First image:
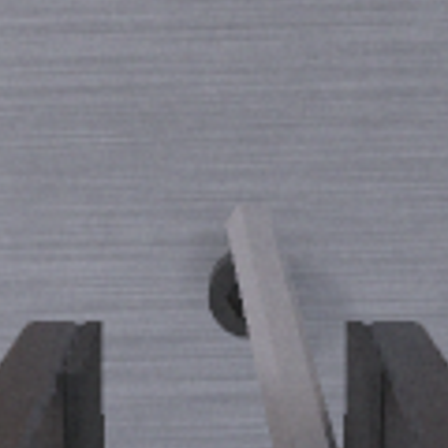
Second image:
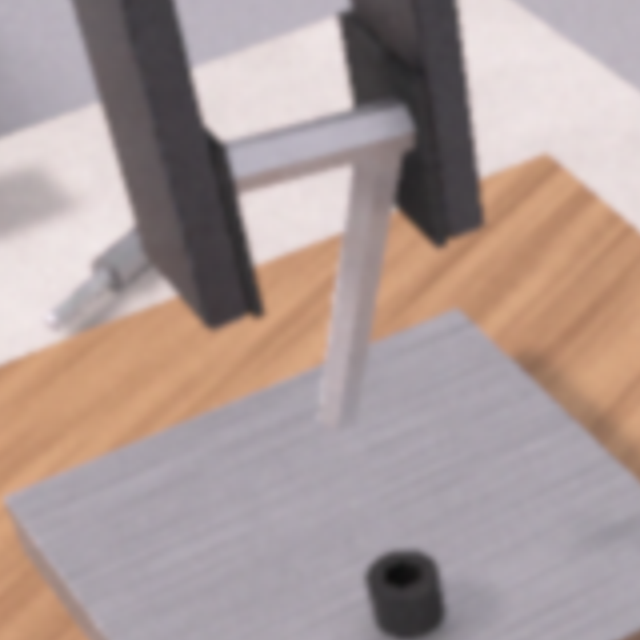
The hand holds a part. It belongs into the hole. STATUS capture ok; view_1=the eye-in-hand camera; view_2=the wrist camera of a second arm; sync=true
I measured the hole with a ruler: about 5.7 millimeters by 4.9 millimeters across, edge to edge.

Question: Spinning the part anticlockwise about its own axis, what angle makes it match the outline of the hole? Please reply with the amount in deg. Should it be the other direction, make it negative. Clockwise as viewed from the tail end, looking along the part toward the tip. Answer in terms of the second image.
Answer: 1.4
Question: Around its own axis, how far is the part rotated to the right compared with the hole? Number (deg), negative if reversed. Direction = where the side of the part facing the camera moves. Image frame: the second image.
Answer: -1.4
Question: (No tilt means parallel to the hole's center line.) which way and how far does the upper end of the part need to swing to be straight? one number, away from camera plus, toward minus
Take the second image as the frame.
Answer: +17.1°
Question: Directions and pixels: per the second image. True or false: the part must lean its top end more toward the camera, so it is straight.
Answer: False
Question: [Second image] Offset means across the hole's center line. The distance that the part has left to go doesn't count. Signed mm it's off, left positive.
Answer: 4.0 mm
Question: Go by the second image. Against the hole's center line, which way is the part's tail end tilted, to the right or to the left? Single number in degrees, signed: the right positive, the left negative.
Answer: 12.0
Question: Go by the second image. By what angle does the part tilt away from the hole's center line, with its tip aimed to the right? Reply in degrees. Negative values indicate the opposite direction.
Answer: -12.0
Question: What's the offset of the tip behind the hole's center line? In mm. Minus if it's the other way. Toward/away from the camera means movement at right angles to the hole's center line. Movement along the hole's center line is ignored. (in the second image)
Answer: 10.2
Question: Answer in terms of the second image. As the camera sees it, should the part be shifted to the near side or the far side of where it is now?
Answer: the near side
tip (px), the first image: [251, 221]
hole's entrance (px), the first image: [250, 297]
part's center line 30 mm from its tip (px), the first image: [288, 377]
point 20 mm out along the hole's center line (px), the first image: [253, 328]
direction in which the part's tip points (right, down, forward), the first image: [-0.09, -0.53, 0.85]
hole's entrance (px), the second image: [402, 574]
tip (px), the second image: [337, 415]
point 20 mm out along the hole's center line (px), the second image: [379, 457]
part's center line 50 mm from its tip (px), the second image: [380, 133]
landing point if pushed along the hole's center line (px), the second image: [361, 528]
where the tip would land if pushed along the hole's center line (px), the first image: [248, 201]
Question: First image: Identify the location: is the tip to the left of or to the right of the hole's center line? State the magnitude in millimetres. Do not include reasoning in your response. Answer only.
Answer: left, 0.2 mm
